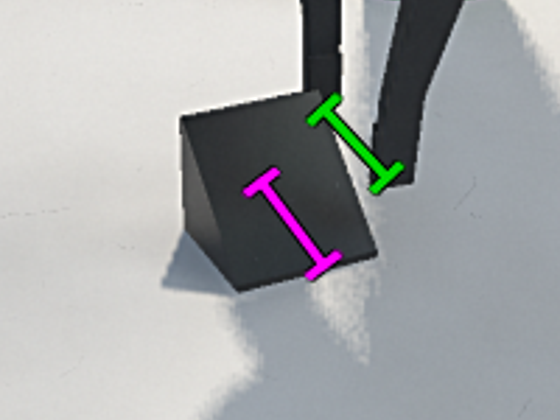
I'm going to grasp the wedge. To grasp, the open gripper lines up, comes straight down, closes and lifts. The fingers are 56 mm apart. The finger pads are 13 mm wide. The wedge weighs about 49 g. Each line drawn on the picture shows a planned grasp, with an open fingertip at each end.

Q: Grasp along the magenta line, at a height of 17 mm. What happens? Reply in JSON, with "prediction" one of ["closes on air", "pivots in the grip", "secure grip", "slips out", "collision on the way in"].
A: {"prediction": "collision on the way in"}
